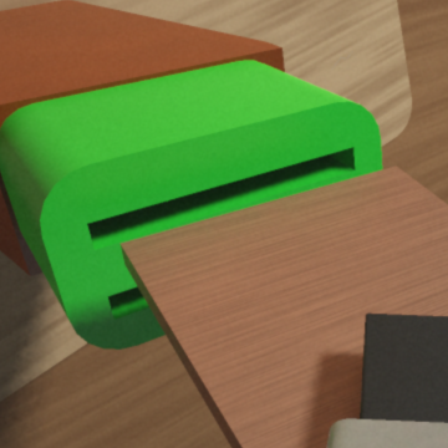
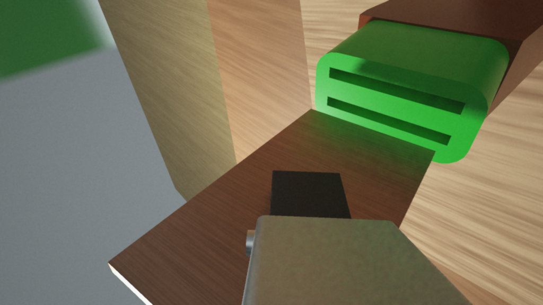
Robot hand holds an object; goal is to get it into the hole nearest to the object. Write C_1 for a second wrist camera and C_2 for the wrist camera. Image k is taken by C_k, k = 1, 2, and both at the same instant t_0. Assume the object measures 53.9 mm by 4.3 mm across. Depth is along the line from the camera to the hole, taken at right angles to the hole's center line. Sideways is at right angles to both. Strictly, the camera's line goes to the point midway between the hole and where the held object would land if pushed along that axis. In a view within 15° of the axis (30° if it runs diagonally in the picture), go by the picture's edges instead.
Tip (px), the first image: (271, 210)
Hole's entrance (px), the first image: (234, 194)
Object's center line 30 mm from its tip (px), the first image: (357, 301)
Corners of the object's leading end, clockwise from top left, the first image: (119, 242), (395, 165), (394, 184), (124, 264)
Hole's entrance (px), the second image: (382, 118)
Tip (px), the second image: (366, 131)
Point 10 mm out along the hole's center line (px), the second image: (372, 130)
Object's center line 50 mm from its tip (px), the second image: (305, 200)
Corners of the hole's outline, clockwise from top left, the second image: (327, 96), (451, 135), (447, 145), (326, 105)
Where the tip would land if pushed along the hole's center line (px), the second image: (377, 118)
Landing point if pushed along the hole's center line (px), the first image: (243, 190)
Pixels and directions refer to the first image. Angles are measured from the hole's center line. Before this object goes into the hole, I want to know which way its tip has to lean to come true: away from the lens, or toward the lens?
Away from the lens
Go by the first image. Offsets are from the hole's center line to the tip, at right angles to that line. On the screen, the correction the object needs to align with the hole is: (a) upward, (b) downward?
(b) downward
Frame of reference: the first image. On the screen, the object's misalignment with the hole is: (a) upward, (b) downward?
(a) upward
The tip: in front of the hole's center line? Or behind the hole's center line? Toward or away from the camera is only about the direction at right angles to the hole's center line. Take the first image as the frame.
Behind
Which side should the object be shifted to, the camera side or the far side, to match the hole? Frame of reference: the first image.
The camera side, 1.0 mm.
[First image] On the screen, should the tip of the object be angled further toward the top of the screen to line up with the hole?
No
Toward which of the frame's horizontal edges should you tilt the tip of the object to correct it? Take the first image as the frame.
Toward the bottom edge
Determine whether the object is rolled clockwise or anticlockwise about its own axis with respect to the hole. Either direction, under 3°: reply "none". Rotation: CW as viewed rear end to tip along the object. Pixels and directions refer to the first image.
none
